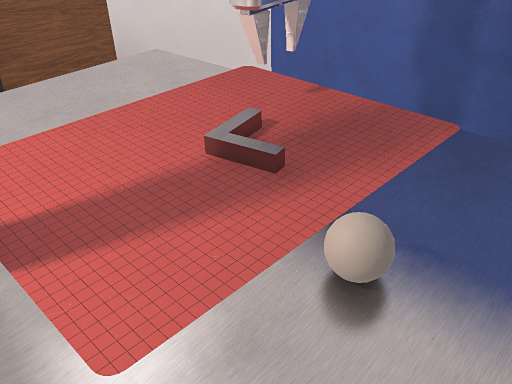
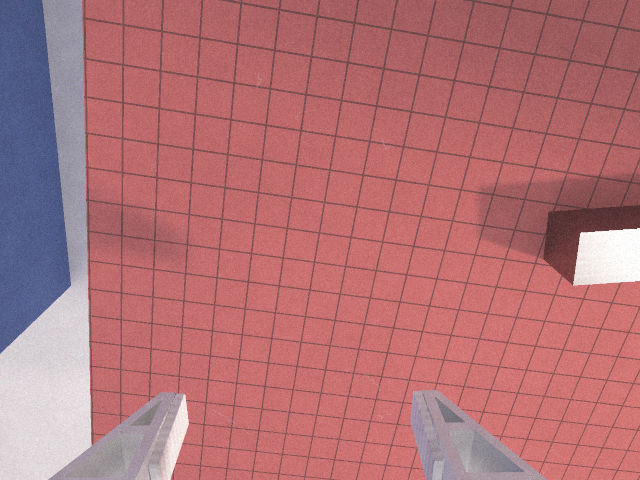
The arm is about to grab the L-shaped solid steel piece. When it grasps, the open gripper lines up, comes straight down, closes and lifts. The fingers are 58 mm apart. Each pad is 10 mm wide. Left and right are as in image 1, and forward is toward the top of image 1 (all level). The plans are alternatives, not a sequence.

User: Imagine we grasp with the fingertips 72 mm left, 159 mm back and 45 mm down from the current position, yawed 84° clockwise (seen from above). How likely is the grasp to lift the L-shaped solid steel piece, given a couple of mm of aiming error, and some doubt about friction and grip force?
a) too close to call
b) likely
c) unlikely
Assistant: c

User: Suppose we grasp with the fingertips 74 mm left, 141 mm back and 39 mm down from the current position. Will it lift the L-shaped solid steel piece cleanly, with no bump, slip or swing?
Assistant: No

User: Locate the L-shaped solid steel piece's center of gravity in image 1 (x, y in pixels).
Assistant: [241, 140]

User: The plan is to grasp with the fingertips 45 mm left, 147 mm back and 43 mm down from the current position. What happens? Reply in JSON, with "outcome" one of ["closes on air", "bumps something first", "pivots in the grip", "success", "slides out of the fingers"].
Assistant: {"outcome": "success"}

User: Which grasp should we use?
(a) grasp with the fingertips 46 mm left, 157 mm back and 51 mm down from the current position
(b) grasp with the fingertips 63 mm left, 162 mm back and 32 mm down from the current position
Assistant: (a)

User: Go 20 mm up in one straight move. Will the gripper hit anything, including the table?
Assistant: No.
